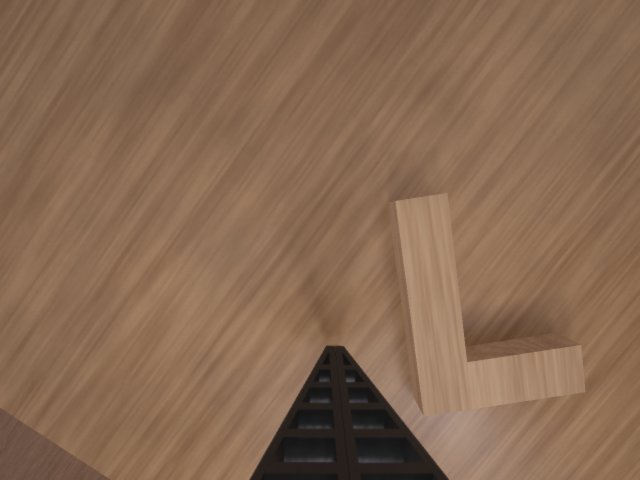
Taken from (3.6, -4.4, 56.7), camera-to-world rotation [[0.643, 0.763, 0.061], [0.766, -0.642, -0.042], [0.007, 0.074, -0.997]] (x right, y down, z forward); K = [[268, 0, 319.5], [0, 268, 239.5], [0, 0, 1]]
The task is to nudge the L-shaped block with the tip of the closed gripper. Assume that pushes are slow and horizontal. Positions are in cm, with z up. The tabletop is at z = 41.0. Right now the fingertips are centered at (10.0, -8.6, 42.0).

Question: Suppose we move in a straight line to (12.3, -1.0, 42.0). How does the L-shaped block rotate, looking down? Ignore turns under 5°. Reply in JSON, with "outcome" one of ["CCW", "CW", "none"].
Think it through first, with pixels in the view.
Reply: The push goes from (334, 355) to (464, 300).
In the view, it goes mostly right.
The center of mass is at (459, 326).
The push's line passes above the center of mass.
Pushing right, above the center of mass, turns it clockwise.
Answer: {"outcome": "CW"}

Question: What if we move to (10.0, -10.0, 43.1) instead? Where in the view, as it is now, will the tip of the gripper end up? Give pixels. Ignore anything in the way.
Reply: (315, 382)

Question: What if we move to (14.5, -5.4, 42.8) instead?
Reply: (433, 387)

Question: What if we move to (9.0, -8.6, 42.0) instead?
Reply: (322, 342)
